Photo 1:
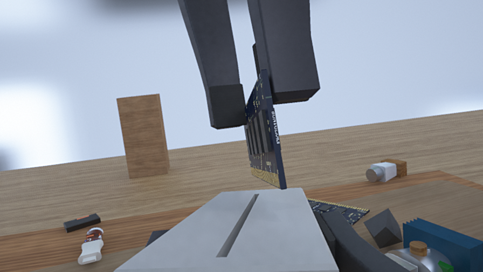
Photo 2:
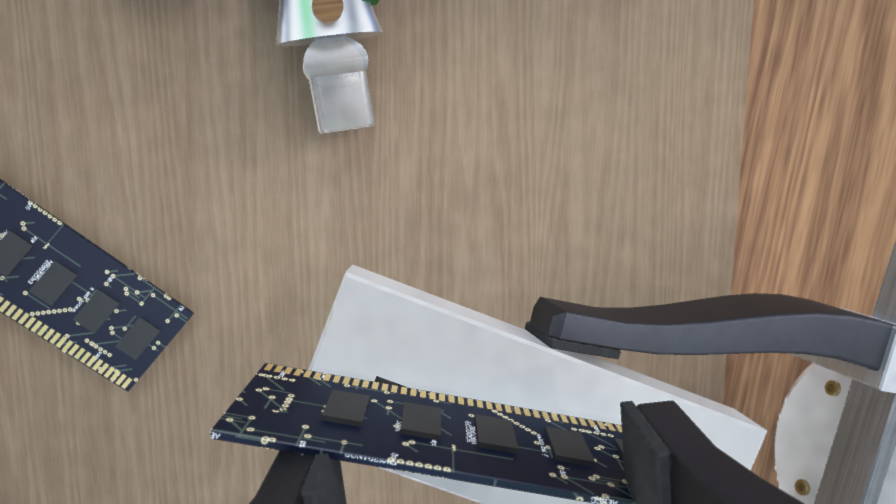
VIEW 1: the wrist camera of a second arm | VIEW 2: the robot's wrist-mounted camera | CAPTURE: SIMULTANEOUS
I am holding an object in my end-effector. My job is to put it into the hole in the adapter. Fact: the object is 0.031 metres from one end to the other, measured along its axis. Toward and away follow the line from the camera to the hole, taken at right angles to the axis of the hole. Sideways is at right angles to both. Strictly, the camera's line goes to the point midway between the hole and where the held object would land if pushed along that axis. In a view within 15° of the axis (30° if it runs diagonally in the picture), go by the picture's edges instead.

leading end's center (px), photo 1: (263, 179)
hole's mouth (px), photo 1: (246, 212)
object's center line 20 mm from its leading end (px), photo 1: (255, 127)
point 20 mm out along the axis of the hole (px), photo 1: (241, 147)
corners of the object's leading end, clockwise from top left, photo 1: (252, 175), (255, 174), (285, 188), (279, 189)
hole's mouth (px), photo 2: (548, 443)
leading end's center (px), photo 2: (461, 400)
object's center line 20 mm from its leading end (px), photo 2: (465, 445)
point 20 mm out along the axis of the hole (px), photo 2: (570, 483)
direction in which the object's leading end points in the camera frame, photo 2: [-0.02, -0.16, 0.99]
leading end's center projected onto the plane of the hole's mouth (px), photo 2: (459, 389)
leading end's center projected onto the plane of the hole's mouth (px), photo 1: (265, 200)

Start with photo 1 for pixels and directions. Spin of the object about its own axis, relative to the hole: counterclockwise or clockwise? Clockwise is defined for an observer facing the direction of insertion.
counterclockwise

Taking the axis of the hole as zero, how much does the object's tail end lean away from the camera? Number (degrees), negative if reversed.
1

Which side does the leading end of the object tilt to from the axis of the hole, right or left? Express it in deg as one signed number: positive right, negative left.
5

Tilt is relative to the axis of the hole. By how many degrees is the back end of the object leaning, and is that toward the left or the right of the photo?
5°, toward the left.

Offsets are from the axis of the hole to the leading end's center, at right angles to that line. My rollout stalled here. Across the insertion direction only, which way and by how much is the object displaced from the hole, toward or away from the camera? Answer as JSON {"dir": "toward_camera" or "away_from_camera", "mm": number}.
{"dir": "away_from_camera", "mm": 23.1}

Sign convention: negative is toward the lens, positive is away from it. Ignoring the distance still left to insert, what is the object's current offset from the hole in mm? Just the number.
23.1

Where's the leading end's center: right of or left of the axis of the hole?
right

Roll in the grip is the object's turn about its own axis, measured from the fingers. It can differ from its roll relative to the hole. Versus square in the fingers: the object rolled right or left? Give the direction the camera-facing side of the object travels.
left
